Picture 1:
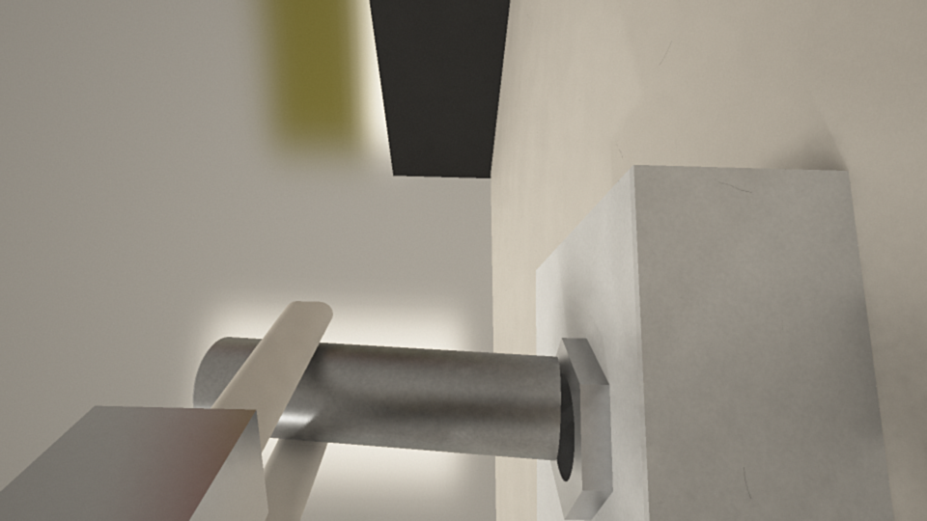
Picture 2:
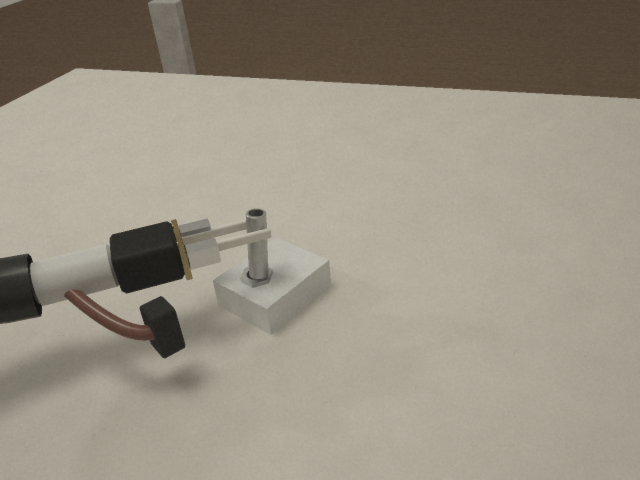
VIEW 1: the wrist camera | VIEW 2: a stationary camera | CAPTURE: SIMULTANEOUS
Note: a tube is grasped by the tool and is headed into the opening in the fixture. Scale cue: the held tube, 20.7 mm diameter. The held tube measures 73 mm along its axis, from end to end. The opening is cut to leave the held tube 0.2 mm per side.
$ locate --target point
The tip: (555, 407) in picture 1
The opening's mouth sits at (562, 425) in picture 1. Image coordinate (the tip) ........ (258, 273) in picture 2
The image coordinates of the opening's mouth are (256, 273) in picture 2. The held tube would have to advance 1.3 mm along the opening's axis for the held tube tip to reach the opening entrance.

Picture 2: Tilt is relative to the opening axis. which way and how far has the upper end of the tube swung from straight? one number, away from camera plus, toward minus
+2°

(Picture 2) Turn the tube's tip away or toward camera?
away

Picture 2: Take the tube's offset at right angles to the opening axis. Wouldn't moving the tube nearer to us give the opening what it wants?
No

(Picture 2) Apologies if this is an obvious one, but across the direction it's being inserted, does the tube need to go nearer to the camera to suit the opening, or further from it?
further

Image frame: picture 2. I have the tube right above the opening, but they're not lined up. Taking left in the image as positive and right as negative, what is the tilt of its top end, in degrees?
-6°
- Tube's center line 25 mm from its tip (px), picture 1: (436, 398)
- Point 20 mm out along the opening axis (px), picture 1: (465, 423)
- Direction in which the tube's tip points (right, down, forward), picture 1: [0.99, 0.04, -0.10]
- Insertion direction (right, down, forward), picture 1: [1.00, 0.03, 0.01]
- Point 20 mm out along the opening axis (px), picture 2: (253, 258)
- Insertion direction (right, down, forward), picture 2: [0.08, 0.82, 0.56]
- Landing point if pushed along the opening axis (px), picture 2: (259, 274)
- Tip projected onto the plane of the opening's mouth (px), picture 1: (561, 407)

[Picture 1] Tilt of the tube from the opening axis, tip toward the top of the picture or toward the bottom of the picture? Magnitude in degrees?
3° down

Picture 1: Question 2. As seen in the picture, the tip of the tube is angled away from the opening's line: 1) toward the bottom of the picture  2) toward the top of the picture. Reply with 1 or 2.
1
